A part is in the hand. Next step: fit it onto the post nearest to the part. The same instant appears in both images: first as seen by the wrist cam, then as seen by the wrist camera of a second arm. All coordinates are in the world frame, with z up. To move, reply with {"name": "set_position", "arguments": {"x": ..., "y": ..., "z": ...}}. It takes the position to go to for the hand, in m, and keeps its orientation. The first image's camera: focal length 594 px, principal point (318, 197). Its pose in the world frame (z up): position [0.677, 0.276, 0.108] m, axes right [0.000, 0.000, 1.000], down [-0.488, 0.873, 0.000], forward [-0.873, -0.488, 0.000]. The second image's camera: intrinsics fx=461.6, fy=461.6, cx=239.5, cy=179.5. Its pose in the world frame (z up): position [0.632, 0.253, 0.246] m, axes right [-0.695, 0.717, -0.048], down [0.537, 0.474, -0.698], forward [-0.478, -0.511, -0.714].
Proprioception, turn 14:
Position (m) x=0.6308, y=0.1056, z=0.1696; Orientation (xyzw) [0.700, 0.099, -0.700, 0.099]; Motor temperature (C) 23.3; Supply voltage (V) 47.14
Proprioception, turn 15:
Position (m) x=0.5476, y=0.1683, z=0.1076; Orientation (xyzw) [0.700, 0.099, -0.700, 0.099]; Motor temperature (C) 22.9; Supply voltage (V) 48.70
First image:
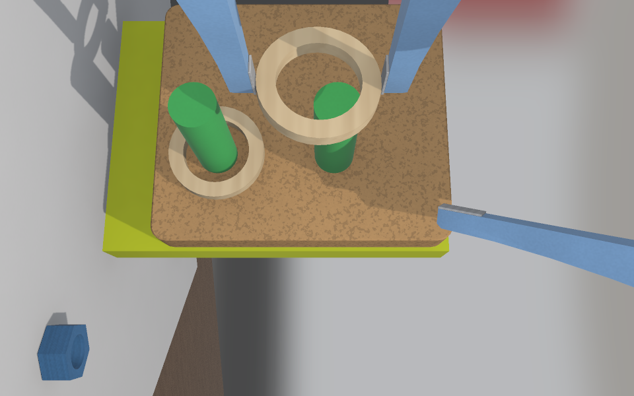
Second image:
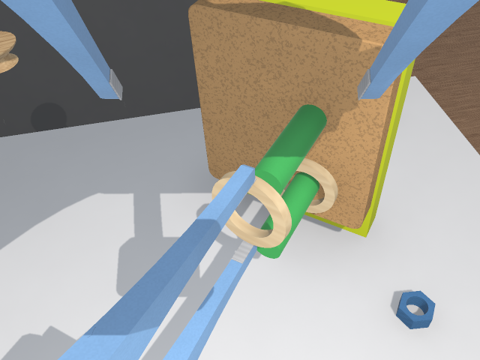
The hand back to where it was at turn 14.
{"name": "set_position", "arguments": {"x": 0.6308, "y": 0.1056, "z": 0.1696}}
